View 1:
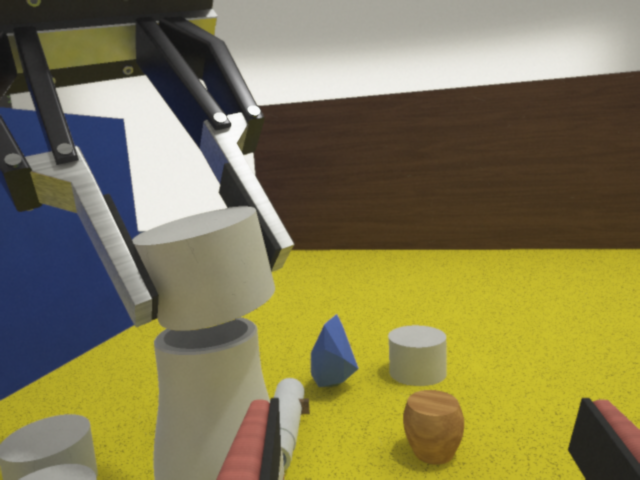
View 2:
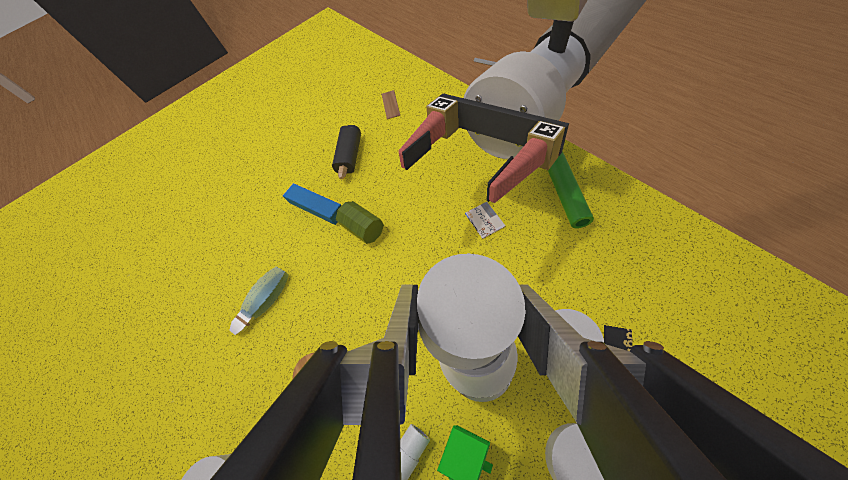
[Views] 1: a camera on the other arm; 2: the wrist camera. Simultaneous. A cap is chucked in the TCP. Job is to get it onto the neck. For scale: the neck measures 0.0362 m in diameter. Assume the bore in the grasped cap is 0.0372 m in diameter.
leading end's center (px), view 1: [217, 302]
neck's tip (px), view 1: [206, 332]
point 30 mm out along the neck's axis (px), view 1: [197, 250]
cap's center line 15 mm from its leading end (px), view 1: [206, 262]
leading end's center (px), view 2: [463, 321]
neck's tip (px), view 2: [473, 336]
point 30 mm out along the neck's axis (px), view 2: [469, 320]
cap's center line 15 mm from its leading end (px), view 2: [466, 312]
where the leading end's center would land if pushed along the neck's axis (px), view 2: [464, 327]
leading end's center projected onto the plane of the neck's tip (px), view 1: [221, 332]
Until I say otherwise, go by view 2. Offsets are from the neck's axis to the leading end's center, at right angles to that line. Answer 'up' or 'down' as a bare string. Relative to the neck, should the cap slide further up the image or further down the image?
down
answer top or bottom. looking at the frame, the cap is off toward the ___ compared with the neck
top
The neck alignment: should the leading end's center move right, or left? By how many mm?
right, 4 mm
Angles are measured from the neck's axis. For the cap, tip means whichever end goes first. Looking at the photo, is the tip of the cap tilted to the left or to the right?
To the left.
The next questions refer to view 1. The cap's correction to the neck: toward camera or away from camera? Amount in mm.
Away from camera, 3 mm.
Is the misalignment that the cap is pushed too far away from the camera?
No
